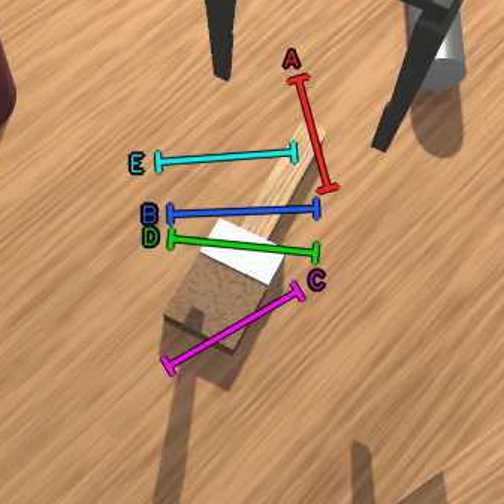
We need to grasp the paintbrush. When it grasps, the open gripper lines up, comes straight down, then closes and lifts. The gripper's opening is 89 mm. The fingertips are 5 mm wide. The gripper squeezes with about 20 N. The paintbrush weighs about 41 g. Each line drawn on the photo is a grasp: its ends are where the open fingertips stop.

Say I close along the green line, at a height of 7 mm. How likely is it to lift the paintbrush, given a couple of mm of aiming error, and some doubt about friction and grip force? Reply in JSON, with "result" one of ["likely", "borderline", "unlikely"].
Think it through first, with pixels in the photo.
Open fingertips: (171, 238) and (315, 253)
Way in: clear.
The fingers overlap it by 6 mm from their tips.
Width at the pads: 36 mm
Once gripped, the pads press on it about 25° from head-on.
Weight: about 41 g
Center of mass: (249, 243), 2 mm horizontally from the middle of where it's gripped
The pads can hold that.
Answer: {"result": "likely"}
